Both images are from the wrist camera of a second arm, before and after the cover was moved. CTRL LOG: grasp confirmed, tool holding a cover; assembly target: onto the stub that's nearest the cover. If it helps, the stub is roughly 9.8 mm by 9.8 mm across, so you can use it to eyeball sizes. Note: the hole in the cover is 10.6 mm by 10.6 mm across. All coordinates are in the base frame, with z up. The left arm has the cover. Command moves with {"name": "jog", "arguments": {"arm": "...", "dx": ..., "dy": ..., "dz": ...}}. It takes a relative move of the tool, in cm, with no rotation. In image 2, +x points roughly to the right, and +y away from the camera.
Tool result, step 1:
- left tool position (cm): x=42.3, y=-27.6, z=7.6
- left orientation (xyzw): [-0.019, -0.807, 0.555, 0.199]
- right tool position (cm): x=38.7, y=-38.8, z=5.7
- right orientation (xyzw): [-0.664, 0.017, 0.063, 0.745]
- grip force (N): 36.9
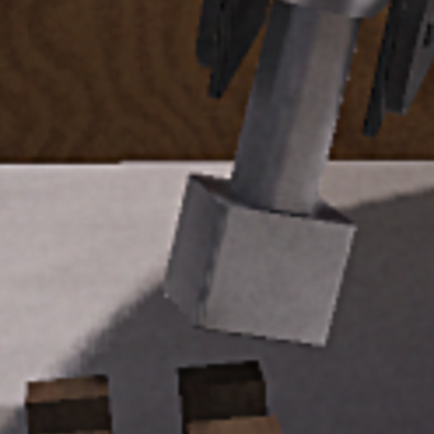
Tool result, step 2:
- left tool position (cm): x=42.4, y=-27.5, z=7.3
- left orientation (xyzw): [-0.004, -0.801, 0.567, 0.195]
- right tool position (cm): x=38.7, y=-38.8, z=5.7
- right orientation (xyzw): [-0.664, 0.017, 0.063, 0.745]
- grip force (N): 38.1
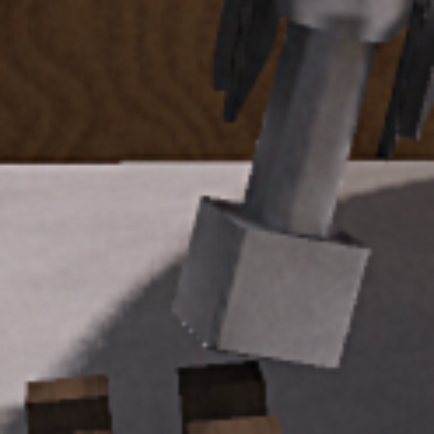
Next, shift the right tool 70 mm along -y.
{"name": "jog", "arguments": {"arm": "right", "dx": 0.0, "dy": -7.0, "dz": 0.0}}
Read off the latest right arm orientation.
[-0.664, 0.017, 0.063, 0.745]
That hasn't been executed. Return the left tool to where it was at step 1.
{"name": "jog", "arguments": {"arm": "left", "dx": -0.1, "dy": -0.1, "dz": 0.3}}
